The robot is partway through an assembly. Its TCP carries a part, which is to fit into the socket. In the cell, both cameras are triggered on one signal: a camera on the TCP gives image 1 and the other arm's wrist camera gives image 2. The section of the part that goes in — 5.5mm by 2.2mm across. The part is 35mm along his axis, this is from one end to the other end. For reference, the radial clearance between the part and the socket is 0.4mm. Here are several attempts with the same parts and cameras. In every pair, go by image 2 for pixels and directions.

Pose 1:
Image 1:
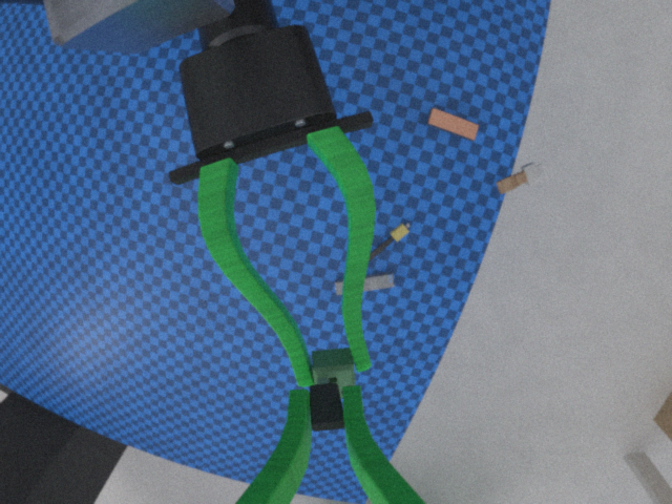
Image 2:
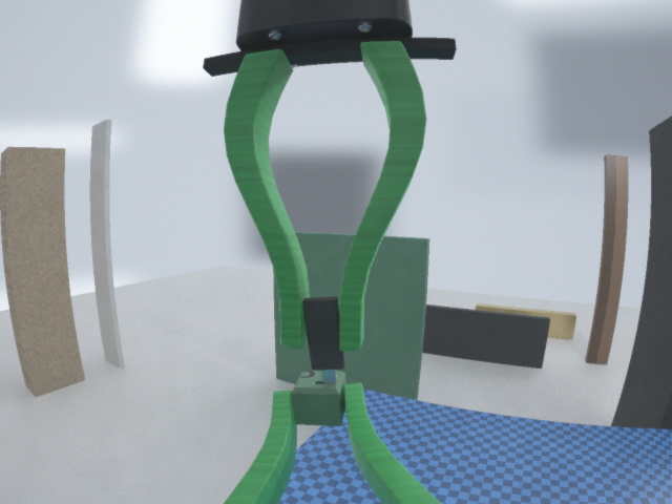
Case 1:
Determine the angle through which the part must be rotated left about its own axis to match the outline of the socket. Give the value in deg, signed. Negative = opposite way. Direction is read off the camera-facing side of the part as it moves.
-1
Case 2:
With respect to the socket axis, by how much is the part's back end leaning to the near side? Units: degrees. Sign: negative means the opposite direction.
+6
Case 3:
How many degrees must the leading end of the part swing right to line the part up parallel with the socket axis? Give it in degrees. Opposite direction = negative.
-4
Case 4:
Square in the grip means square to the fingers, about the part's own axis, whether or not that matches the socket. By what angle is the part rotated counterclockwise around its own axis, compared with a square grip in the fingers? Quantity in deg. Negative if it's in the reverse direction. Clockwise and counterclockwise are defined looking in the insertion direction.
-1

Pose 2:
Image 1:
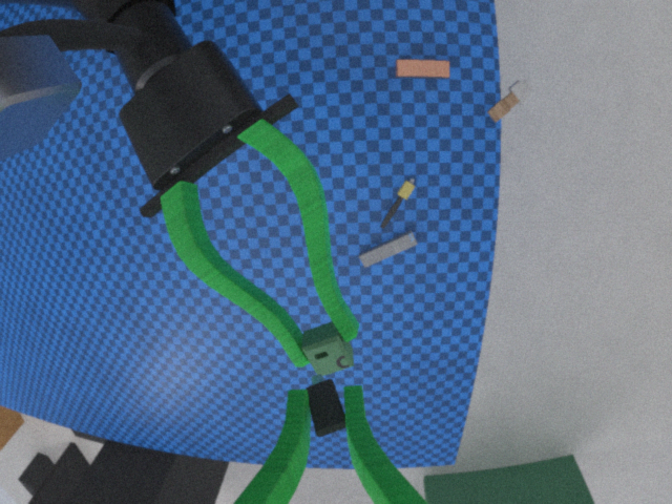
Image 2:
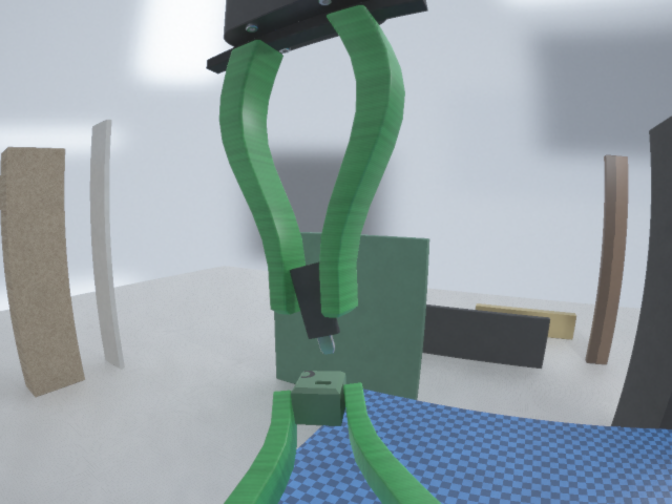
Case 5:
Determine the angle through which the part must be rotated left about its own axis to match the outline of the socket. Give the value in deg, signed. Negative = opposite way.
-5
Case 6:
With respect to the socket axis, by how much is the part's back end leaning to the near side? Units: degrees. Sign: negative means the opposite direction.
-4
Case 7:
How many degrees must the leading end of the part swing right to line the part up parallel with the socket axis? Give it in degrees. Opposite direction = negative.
-12
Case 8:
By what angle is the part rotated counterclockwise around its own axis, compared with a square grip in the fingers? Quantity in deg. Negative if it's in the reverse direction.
+14

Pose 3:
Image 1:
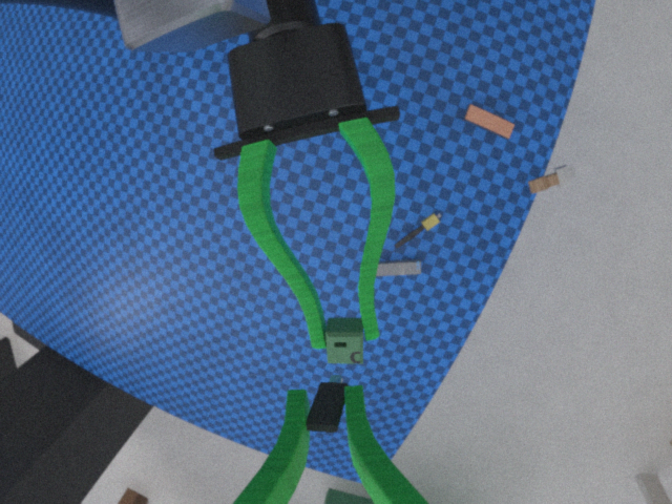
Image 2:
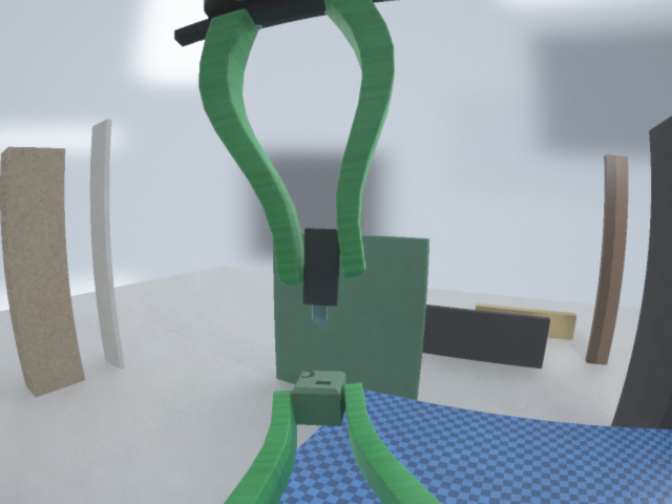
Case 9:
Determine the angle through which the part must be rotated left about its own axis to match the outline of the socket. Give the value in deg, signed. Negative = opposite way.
+4
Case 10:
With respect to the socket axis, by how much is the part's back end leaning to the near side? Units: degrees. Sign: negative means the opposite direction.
+5
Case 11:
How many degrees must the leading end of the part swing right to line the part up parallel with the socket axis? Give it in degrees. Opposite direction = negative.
+5
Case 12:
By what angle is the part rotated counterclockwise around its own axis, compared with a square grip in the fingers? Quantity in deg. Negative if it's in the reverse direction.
0

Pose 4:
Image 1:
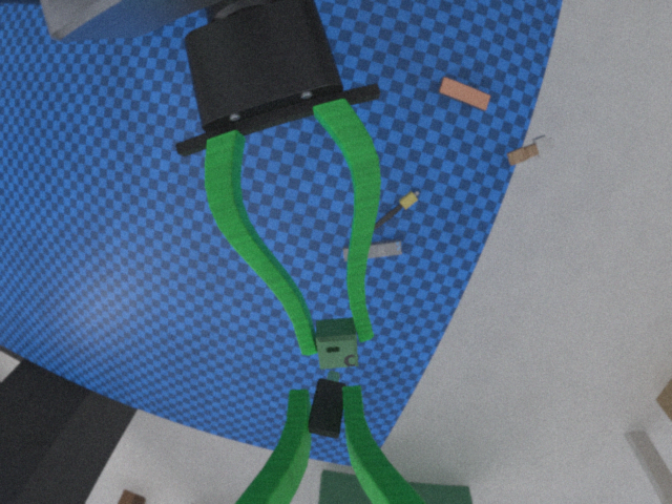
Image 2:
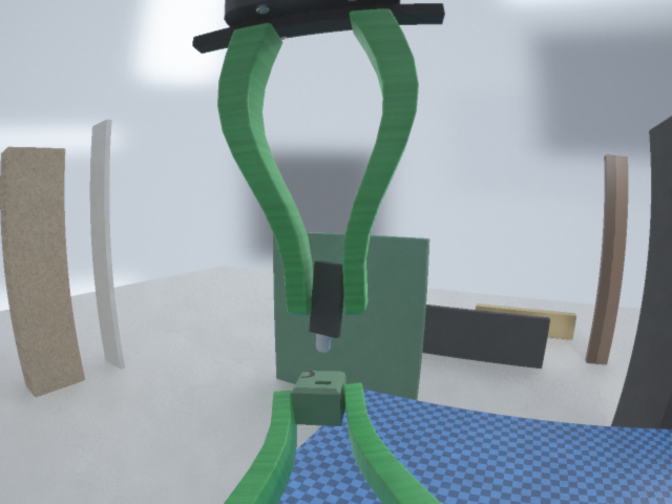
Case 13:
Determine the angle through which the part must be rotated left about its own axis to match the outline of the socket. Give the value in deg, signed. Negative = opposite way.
-16
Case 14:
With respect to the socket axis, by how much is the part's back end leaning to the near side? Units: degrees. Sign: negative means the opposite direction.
+2
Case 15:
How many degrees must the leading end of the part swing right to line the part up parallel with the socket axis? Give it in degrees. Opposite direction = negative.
+8
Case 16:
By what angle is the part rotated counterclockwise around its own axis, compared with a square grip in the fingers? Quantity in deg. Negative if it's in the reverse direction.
-17

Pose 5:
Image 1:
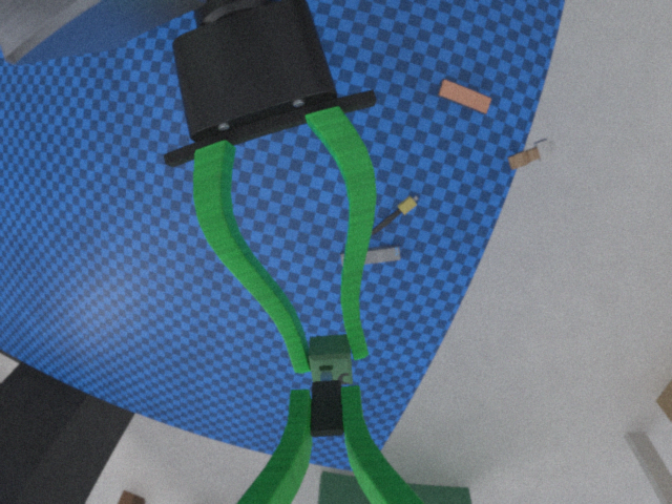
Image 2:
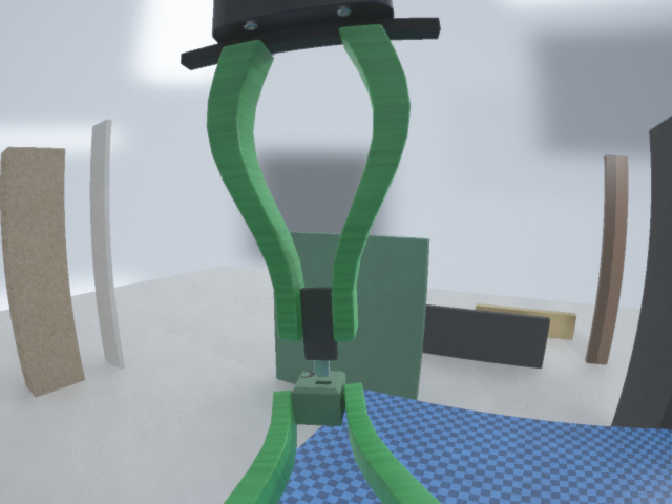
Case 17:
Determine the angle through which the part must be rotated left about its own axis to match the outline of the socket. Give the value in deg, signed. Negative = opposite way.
0
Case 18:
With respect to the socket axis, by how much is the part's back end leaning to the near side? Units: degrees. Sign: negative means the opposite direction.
0
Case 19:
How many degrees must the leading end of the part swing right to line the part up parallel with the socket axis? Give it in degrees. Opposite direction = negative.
0
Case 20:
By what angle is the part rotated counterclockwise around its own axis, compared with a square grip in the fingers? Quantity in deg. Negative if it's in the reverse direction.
0
